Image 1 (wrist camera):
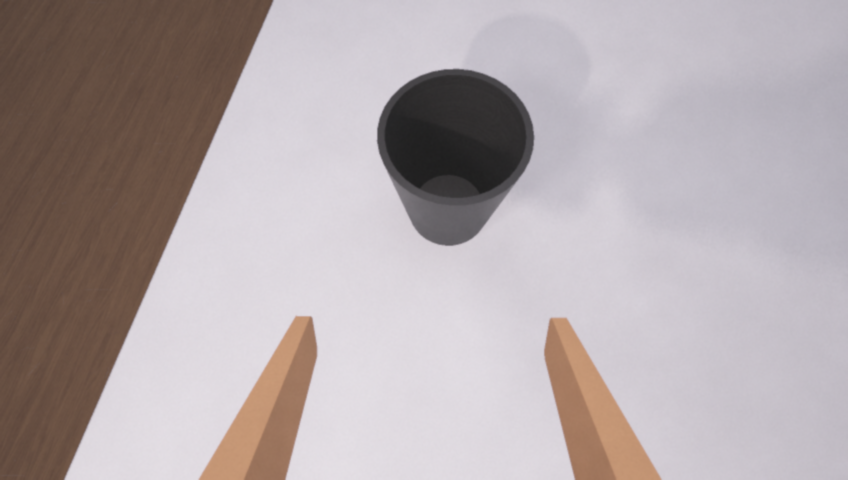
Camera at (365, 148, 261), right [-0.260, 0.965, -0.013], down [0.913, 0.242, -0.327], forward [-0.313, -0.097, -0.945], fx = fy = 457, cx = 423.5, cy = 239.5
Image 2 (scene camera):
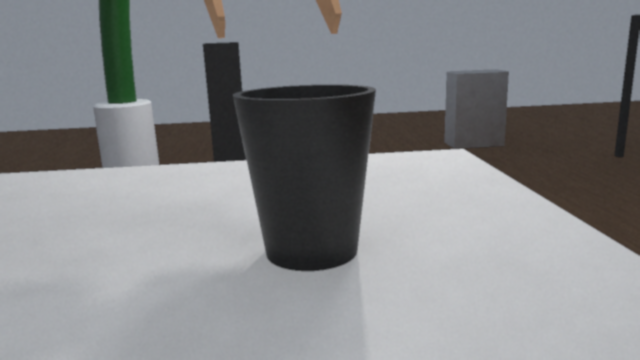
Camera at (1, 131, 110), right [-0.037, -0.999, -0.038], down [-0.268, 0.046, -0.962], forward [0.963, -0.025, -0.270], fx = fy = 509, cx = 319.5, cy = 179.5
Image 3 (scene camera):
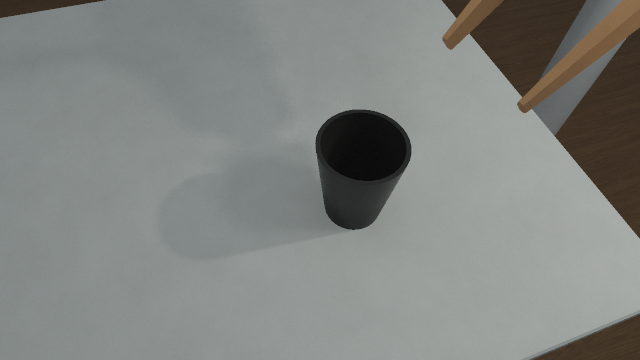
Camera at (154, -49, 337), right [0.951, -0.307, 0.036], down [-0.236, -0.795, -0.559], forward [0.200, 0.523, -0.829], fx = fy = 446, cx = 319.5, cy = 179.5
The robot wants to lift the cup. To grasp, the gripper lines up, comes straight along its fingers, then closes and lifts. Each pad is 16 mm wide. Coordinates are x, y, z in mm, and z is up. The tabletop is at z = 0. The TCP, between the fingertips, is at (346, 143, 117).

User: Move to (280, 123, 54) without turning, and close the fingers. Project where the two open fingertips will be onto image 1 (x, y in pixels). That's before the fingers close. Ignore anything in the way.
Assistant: (352, 207) and (498, 208)

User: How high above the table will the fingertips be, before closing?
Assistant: 54 mm

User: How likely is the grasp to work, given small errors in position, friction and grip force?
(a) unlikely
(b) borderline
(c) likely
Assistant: a
